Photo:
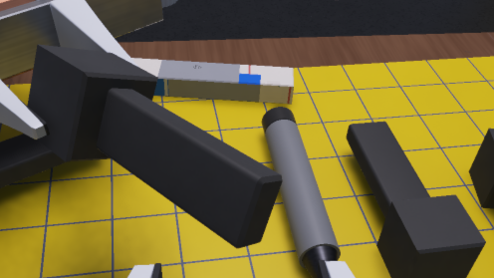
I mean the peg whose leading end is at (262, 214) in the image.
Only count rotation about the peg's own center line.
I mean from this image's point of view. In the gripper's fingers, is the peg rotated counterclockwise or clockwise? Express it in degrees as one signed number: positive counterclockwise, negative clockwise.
-26

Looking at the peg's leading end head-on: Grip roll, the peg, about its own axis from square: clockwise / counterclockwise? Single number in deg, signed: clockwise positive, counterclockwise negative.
26

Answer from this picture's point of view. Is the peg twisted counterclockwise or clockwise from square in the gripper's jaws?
clockwise
